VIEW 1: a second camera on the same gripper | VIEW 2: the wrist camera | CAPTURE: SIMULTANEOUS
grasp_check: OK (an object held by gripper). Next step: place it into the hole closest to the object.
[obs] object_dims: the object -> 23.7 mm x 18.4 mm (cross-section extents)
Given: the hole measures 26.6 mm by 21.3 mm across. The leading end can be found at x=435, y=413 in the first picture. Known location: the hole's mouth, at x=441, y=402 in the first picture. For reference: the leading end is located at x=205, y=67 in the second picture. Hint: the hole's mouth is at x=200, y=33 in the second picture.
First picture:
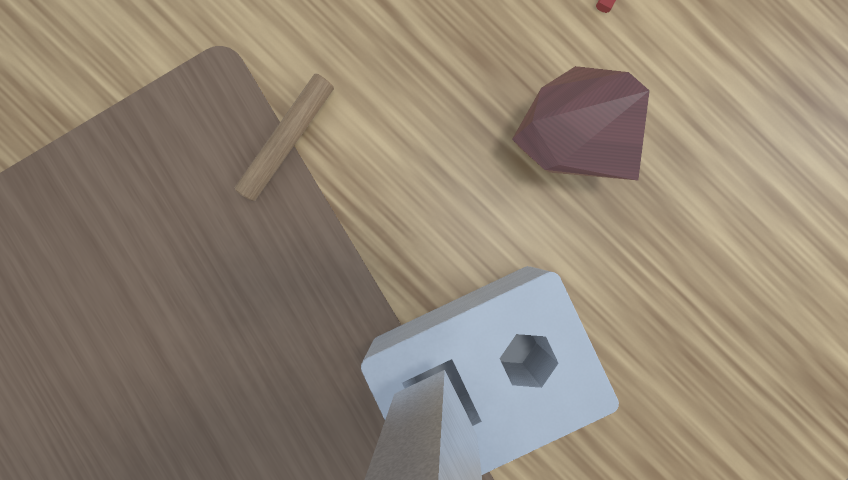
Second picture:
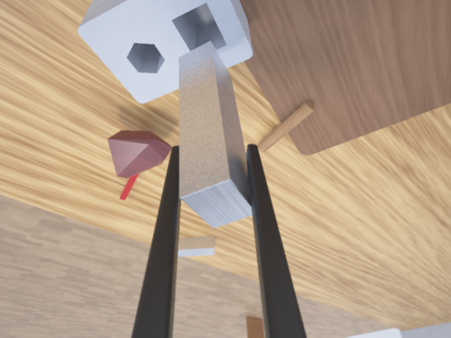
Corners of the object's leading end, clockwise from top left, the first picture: x=394, y=393, x=444, y=369, x=476, y=434, x=426, y=457
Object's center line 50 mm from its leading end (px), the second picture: x=212, y=131
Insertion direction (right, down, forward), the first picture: [0.00, 0.00, 1.00]
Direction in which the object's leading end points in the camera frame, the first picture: [0.06, -0.03, 1.00]
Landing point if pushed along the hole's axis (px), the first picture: x=433, y=388
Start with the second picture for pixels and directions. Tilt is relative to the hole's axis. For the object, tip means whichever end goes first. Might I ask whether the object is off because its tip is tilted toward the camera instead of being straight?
No
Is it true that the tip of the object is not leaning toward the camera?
Yes
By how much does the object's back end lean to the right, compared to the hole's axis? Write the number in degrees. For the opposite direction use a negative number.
3
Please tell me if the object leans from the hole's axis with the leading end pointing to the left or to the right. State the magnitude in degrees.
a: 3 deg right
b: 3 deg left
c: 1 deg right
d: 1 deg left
b
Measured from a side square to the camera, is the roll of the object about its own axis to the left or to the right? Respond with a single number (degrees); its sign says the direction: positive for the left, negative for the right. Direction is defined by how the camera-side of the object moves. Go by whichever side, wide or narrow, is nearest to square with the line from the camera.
23
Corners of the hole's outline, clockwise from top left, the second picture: x=171, y=20, x=206, y=2, x=227, y=45, x=195, y=59
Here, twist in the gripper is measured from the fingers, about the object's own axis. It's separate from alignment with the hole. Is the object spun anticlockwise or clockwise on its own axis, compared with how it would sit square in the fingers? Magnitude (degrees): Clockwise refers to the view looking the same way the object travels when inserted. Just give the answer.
Anticlockwise, 26 deg
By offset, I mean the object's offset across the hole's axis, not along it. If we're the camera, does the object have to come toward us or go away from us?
toward us
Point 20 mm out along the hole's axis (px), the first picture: x=443, y=422
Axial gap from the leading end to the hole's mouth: 25.9 mm
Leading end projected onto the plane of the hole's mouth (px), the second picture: x=205, y=41
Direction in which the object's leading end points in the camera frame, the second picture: [-0.10, -0.76, 0.65]
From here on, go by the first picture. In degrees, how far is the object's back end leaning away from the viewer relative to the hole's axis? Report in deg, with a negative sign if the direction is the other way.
1
